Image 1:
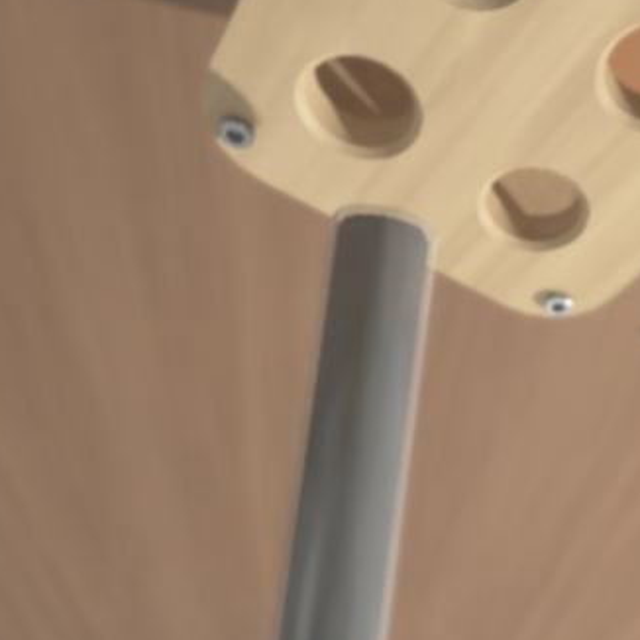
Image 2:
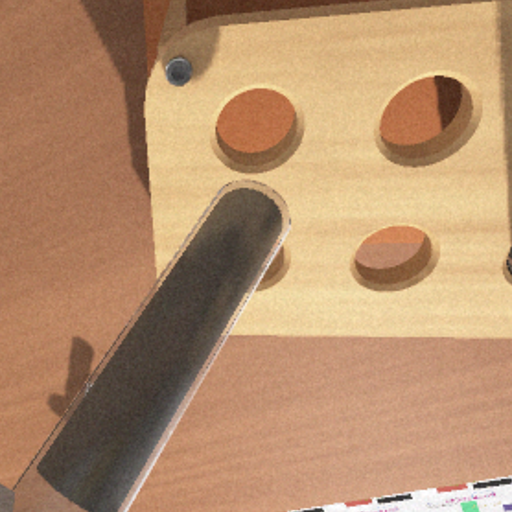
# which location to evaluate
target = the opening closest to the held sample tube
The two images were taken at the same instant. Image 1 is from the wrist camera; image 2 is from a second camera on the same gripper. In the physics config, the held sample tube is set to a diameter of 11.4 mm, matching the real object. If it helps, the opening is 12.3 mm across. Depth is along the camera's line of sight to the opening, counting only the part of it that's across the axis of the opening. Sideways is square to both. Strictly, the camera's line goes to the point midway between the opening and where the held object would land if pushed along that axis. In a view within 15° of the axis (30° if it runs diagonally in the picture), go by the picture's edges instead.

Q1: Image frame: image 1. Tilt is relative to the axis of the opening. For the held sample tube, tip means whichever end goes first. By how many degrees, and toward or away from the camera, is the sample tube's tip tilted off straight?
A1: 28 degrees, toward the camera.

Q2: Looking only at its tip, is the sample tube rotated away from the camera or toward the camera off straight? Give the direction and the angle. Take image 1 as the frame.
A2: Toward the camera, 28°

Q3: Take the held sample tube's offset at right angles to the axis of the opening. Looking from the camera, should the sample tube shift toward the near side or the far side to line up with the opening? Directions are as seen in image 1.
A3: Near side

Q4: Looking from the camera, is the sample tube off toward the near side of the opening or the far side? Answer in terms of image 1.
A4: Far side

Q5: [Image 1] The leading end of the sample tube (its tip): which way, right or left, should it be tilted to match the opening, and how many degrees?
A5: Right, 4°

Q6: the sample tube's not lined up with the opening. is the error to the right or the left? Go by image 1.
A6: to the right

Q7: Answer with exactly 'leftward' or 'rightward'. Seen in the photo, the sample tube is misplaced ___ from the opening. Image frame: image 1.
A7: rightward
